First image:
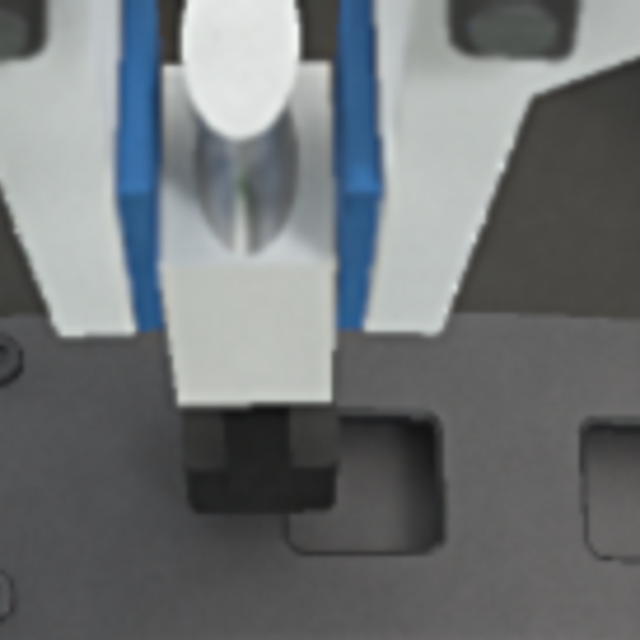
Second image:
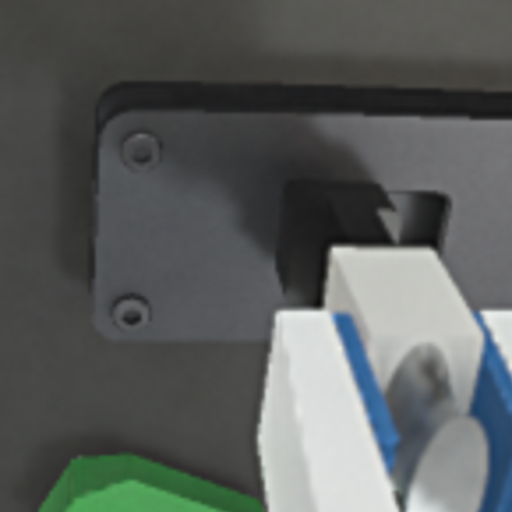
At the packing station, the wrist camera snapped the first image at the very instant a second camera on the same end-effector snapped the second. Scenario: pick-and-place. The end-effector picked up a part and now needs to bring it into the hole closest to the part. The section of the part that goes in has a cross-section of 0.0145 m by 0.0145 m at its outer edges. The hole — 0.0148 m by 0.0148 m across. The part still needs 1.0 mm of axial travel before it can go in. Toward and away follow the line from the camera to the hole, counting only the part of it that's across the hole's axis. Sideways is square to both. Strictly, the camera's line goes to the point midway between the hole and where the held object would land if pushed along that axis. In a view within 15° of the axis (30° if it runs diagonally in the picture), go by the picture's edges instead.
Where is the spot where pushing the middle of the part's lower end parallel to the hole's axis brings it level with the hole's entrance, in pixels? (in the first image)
(261, 455)
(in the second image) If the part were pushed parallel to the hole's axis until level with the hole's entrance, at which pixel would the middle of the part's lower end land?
(326, 223)
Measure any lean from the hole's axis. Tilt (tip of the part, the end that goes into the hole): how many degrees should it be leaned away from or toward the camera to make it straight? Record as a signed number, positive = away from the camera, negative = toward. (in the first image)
5.4°
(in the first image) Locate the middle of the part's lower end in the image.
(261, 452)
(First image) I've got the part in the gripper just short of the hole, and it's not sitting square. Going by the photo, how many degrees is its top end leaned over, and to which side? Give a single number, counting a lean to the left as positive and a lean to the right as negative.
2.1°
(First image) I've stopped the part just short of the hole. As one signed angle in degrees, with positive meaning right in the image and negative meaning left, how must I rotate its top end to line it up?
2.1°
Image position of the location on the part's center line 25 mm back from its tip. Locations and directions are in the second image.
(367, 313)
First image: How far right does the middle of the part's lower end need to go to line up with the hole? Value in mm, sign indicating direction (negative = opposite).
10.3
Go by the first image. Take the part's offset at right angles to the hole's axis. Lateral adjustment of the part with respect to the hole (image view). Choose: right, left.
Right
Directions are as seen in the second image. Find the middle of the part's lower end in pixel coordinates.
(328, 227)
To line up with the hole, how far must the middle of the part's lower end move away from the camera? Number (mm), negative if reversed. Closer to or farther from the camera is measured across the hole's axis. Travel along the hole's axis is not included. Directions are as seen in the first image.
-1.7
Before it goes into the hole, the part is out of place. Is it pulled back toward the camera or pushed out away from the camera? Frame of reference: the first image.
Pushed out
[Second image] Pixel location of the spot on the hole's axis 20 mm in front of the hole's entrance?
(429, 320)
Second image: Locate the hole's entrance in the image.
(392, 240)
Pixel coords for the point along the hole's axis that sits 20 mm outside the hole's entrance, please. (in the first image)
(378, 399)
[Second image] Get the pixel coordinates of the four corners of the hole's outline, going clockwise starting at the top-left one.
(349, 194), (449, 196), (431, 284), (335, 284)
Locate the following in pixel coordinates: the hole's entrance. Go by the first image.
(363, 480)
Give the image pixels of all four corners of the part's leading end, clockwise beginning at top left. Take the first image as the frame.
(193, 395), (330, 392), (332, 512), (192, 514)
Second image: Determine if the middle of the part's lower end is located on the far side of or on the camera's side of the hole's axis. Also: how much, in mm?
7.2 mm to the camera's side
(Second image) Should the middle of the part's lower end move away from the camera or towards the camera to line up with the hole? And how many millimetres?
7.2 mm away
